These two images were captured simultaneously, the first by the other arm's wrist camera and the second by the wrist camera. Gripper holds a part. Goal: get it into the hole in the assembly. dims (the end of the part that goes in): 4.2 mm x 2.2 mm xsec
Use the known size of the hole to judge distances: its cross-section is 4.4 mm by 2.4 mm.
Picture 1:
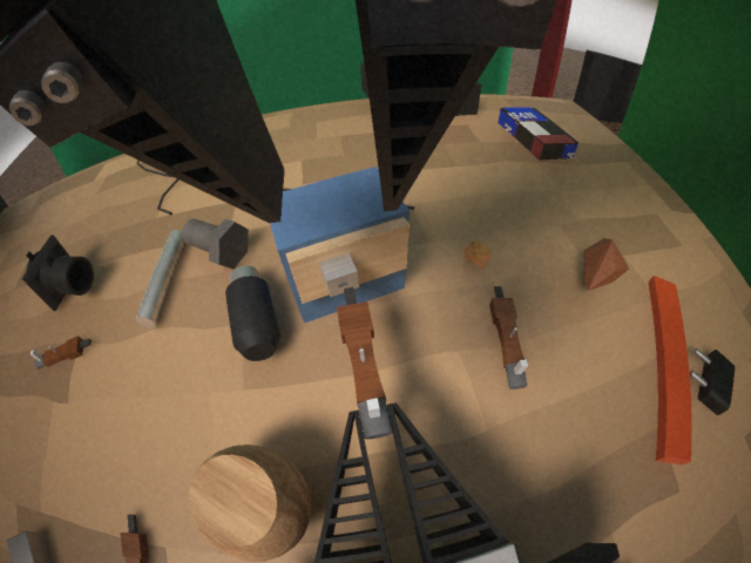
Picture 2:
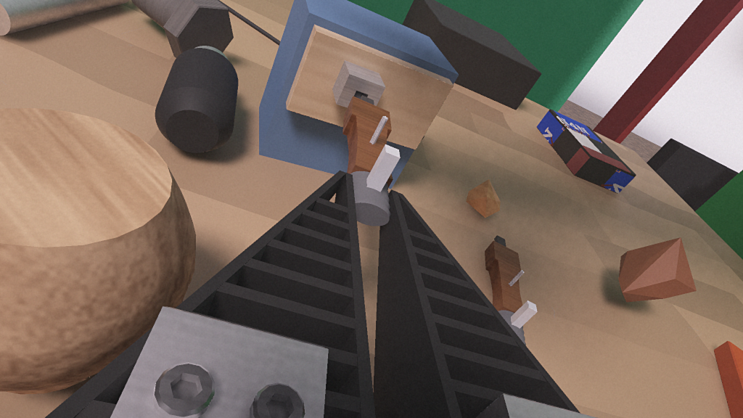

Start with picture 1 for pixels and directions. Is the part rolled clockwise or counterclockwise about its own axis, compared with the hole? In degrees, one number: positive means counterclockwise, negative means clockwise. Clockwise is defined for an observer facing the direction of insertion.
0

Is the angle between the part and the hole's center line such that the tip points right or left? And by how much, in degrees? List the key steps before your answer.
Tip at (348, 289)
50 mm back along its center line: (372, 406)
If it were straight, that would be at (399, 398)
The difference has a component of 27.9 px left
At about 2.99 px/mm, that's 27.9 / 2.99 = 9.3 mm
Its rear end leans asin(9.3 / 50) = 11° that way, so its tip points right
Final answer: right, 11 degrees

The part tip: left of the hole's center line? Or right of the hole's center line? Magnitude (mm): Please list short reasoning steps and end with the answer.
Tip at (348, 289), hole at (343, 284)
Gap along the axis ≈ 3.6 mm
Pushed straight in, it lands at (345, 282)
Its miss has a component of 2.7 px right
Scale that way ≈ 2.42 px/mm
Offset = 2.7 / 2.42 = 1.1 mm
Final answer: right, 1.1 mm
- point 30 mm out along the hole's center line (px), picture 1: (370, 344)
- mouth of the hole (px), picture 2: (360, 95)
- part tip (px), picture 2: (366, 100)
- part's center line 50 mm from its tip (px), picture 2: (368, 187)
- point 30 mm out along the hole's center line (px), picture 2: (379, 145)
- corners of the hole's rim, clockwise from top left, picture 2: (356, 90), (368, 94), (365, 100), (353, 96)
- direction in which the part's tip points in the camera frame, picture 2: [-0.02, -0.60, 0.80]
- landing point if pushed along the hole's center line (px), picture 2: (364, 95)
